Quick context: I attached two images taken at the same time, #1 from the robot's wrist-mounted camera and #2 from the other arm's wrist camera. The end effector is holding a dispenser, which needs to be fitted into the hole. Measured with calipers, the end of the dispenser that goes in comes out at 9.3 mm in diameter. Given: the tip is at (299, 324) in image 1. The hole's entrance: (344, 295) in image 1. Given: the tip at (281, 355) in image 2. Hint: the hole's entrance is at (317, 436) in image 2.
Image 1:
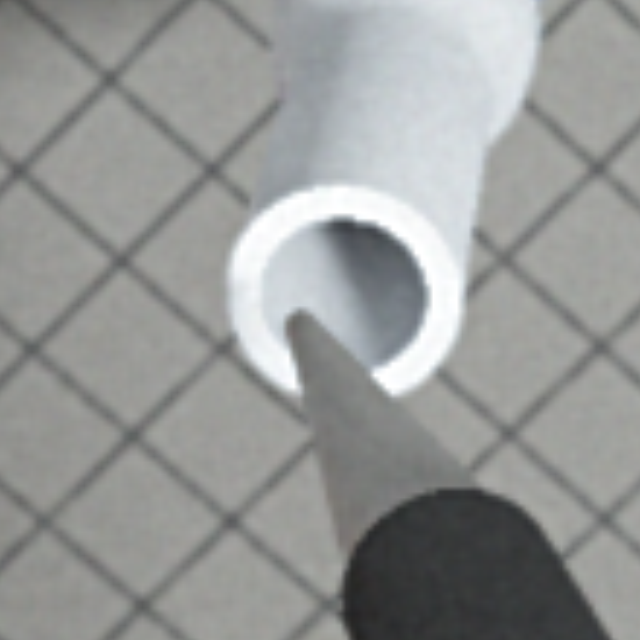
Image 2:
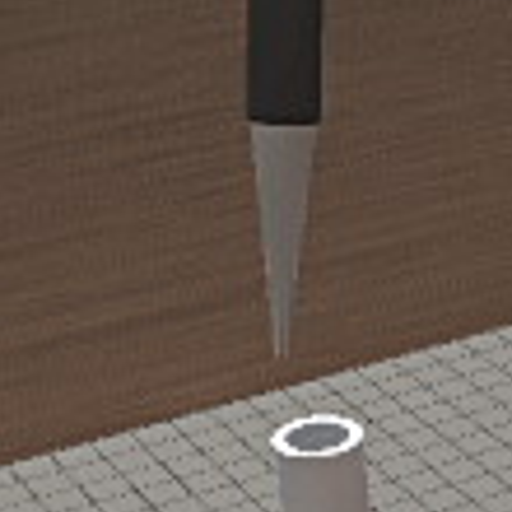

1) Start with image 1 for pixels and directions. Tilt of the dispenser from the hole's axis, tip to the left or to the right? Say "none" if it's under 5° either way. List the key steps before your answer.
Tip at (299, 324)
30 mm back along its center line: (425, 548)
If it were straight, that would be at (242, 551)
The difference has a component of 178.2 px to the right
At about 20.26 px/mm, that's 178.2 / 20.26 = 8.8 mm
Its rear end leans asin(8.8 / 30) = 17° that way, so its tip points to the left
=> Left
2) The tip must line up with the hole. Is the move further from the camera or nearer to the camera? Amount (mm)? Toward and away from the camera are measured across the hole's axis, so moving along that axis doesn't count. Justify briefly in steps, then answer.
Image 1: tip at (299, 324), hole at (344, 295)
Image 2: tip at (281, 355), hole at (317, 436)
Let g be the gap along the axis, d the offset away from image 1's camera, and s the offset to the right in image 1
s ≈ -2.1 mm
In image 1 it looks 2.1 mm out along the axis: 0.38 g + 0.93 d + 0.01 s = 2.1
In image 2 it looks 12.6 mm out along the axis: 0.9 g - 0.27 d + 0.35 s = 12.6
Solving: g = 13.8 mm, d = -3.4 mm
=> Further, 3.4 mm
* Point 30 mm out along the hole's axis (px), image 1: (295, 505)
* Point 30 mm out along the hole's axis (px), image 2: (295, 252)
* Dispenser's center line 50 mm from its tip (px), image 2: (284, 9)
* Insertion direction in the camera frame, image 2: [0.02, 0.85, 0.52]
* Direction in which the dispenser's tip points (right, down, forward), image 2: [-0.06, 0.97, 0.25]
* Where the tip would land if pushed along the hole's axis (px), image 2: (291, 438)
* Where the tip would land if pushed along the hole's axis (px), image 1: (321, 237)
